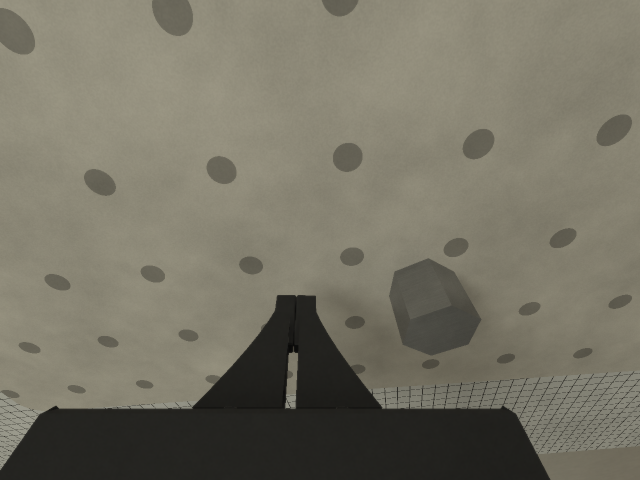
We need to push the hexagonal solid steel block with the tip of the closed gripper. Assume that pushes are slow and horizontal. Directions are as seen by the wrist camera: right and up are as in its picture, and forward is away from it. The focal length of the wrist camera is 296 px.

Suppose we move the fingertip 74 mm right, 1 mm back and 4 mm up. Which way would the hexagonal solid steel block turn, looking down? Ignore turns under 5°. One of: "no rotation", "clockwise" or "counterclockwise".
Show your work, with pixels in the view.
The push goes from (296, 299) to (441, 291).
In the view, it goes mostly right.
The center of mass is at (429, 306). Projected to the push's height, it's at (433, 314).
The push's line passes above the center of mass.
Pushing right, above the center of mass, turns it clockwise.
Answer: clockwise

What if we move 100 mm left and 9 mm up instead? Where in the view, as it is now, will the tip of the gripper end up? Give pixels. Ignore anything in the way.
(101, 282)

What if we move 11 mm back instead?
(294, 304)

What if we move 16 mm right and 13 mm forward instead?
(327, 294)

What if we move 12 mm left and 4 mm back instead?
(272, 300)
